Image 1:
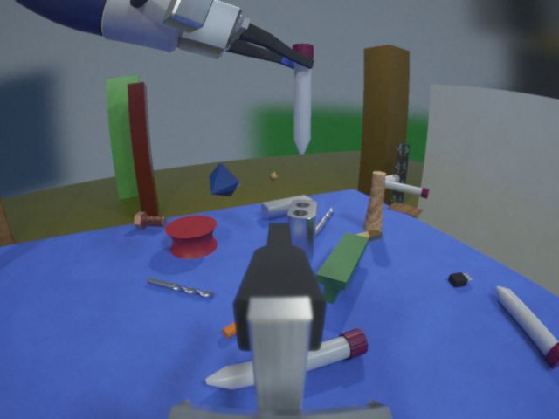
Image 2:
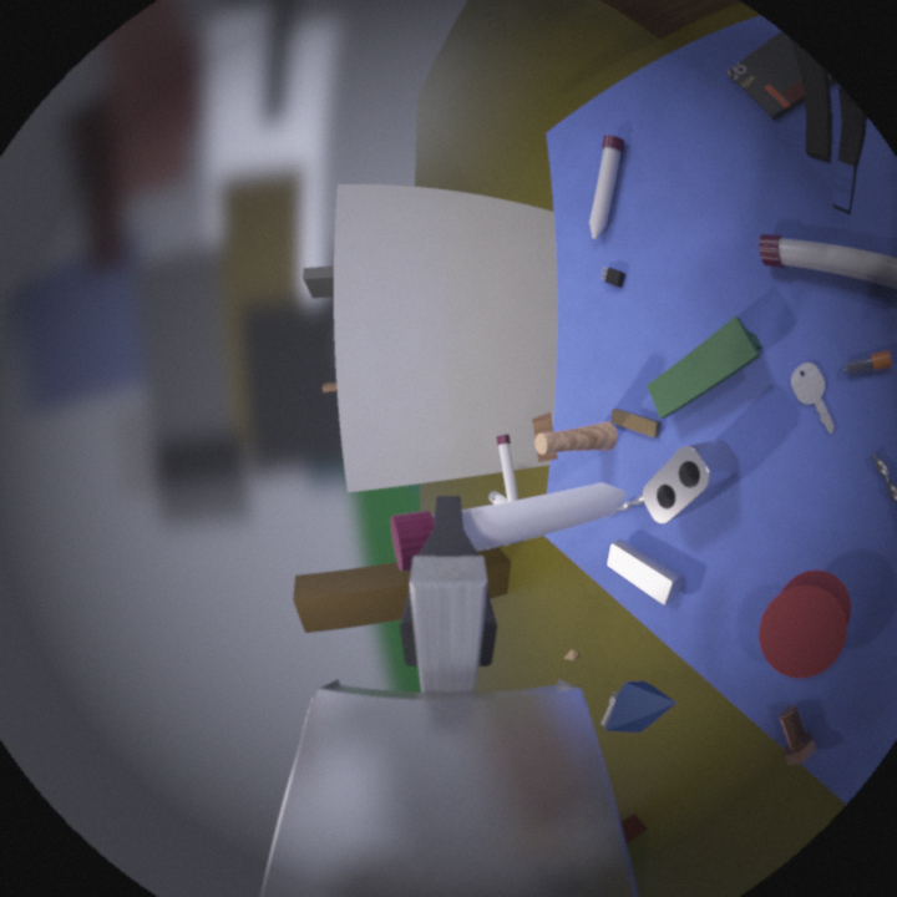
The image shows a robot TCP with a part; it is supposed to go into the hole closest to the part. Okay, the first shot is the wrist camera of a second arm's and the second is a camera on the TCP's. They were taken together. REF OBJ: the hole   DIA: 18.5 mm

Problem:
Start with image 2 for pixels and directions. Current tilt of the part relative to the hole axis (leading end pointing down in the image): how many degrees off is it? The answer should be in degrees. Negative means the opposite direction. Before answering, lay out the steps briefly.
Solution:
Leading end at (623, 494)
50 mm back along its center line: (549, 513)
If it were straight, that would be at (549, 513)
The difference has a component of 0.1 px up in the image
At about 2.18 px/mm, that's 0.1 / 2.18 = 0.0 mm
Its tail end leans asin(0.0 / 50) = 0° that way
Answer: 0
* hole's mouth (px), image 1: (300, 213)
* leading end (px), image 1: (301, 153)
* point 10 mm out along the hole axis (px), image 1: (300, 205)
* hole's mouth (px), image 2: (689, 474)
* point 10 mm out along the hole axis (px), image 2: (681, 476)
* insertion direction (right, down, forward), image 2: [0.95, -0.10, 0.30]
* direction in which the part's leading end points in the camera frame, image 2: [0.95, -0.10, 0.30]
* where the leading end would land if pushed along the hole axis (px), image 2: (689, 474)
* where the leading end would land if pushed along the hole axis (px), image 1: (300, 213)
